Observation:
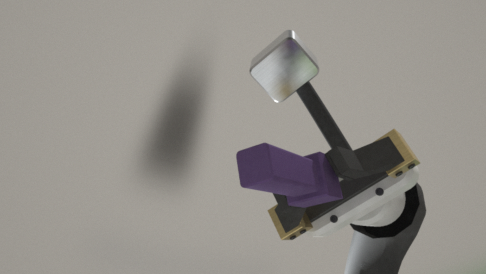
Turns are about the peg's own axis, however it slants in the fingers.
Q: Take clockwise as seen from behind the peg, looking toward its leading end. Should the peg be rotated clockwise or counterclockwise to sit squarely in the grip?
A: clockwise
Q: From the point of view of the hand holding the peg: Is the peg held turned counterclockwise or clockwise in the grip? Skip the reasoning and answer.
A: counterclockwise
